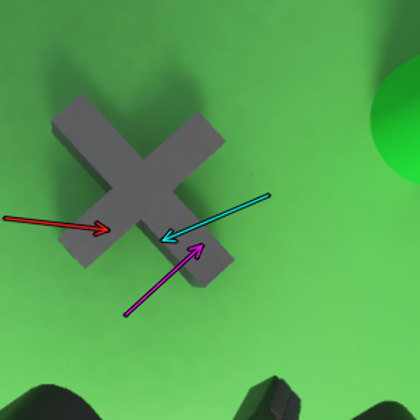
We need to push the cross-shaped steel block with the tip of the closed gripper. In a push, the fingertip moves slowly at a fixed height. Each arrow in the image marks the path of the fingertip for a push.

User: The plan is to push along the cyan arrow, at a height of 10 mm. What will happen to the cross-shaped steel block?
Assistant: It slides, and turns clockwise by about 40° (seen from above).
